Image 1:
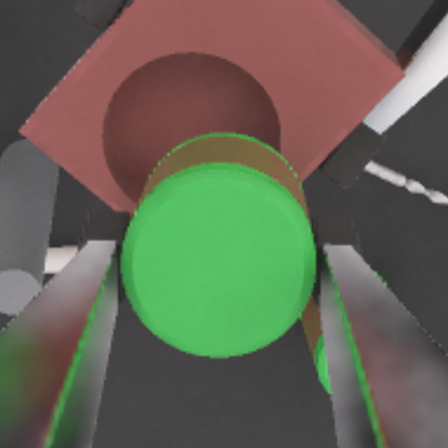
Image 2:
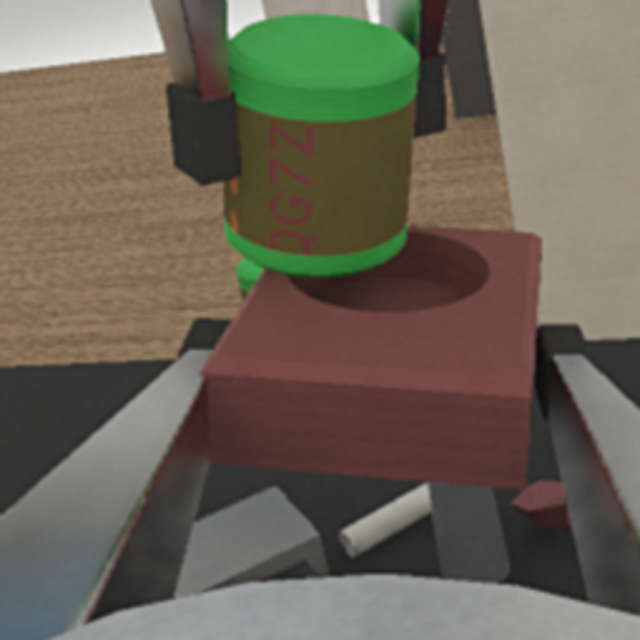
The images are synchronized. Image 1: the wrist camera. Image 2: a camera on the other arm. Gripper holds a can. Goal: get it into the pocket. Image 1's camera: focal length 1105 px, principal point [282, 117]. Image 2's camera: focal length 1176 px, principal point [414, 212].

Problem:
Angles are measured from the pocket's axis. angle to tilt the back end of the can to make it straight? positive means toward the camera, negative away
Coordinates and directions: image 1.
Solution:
-6.9°
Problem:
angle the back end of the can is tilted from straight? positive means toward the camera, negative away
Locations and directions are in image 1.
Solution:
+6.9°
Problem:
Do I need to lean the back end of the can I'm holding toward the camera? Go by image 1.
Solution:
No.
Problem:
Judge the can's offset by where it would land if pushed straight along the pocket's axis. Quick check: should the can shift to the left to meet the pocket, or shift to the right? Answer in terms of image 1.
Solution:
It should shift to the left.
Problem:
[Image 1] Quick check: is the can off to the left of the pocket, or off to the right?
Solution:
It's off to the right.
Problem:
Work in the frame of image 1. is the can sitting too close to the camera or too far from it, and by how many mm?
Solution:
too far from the camera, 13 mm
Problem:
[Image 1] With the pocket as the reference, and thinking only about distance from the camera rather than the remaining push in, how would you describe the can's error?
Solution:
Further from the camera than the target
